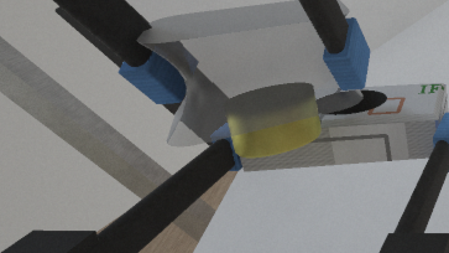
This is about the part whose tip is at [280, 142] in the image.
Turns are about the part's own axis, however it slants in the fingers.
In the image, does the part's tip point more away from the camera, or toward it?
away
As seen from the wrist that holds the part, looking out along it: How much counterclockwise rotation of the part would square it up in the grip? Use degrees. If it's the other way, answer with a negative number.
-25.2
